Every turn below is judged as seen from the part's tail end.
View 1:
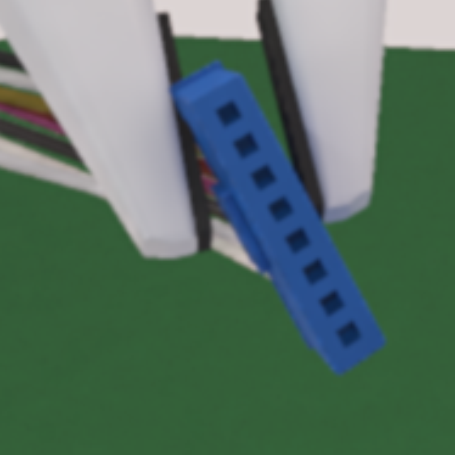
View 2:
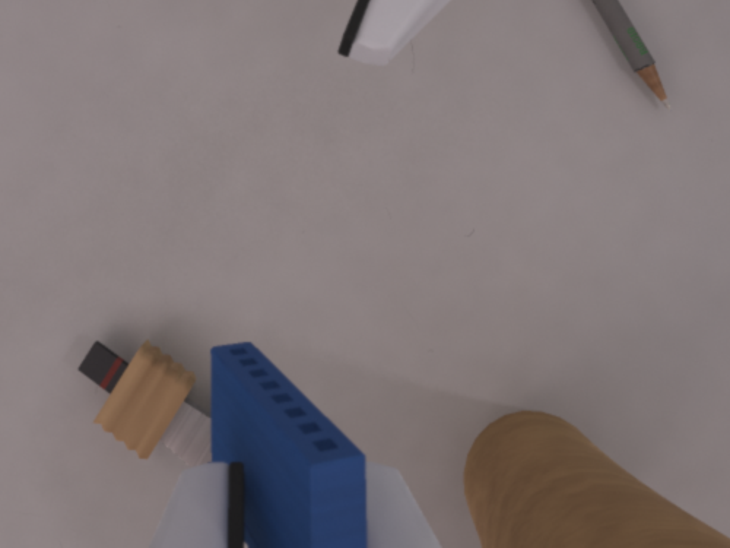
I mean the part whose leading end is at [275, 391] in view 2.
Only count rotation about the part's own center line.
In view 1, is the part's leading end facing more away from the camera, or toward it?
Toward

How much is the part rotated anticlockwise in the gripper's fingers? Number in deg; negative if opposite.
-20
